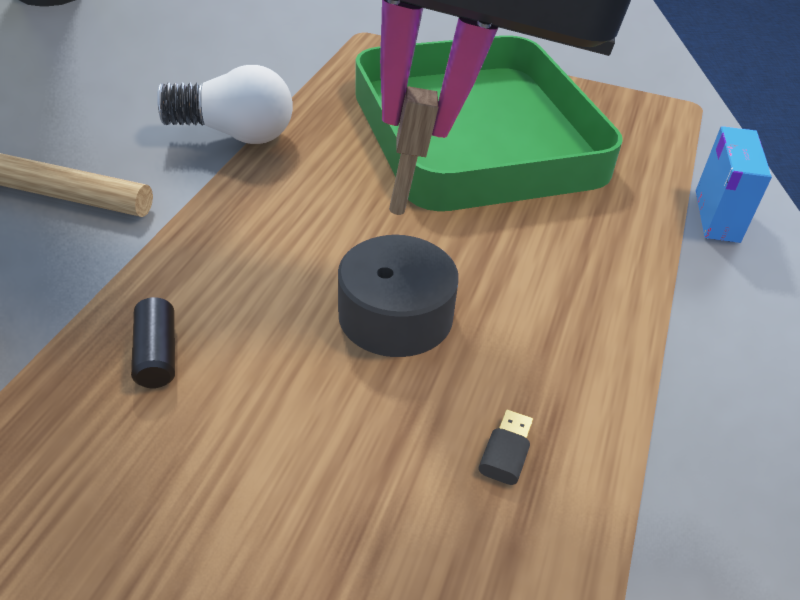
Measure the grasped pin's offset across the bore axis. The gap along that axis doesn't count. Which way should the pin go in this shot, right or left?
It should go left.
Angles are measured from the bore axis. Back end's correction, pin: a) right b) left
b
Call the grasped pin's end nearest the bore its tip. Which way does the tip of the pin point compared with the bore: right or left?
Left
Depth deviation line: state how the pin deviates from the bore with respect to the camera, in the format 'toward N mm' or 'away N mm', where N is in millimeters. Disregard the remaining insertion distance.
away 22 mm
